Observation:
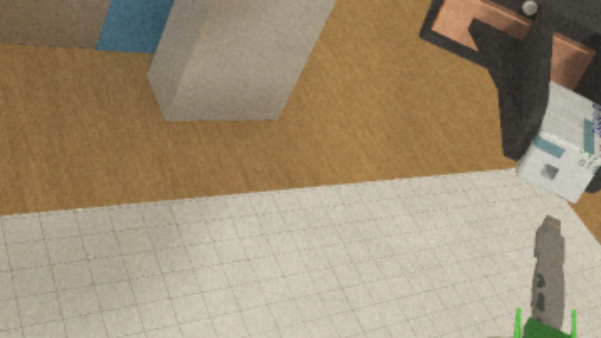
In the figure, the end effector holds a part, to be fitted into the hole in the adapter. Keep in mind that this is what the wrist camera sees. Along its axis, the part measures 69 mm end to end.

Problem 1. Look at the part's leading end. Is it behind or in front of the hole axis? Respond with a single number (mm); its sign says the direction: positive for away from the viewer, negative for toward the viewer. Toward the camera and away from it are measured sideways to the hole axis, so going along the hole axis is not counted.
-3.7
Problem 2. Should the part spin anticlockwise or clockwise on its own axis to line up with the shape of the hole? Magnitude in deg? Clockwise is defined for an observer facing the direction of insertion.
Can't tell exactly from this view: somewhere between 16 degrees clockwise and 18 degrees anticlockwise. A closer look or another angle would help.
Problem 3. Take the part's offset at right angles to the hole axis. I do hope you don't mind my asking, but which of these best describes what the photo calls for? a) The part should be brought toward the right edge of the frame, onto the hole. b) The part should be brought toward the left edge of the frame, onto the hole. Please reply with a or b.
b
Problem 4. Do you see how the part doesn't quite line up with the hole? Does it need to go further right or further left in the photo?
It needs to go further left.
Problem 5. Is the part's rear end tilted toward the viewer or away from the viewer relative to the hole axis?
toward
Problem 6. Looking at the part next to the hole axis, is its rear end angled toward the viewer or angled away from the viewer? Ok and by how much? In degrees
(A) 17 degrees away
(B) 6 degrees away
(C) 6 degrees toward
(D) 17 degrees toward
C
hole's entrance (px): (549, 172)
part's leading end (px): (550, 223)
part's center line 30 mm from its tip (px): (547, 305)
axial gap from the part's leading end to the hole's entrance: 28.1 mm
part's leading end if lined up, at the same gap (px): (543, 237)
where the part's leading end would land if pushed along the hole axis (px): (555, 160)
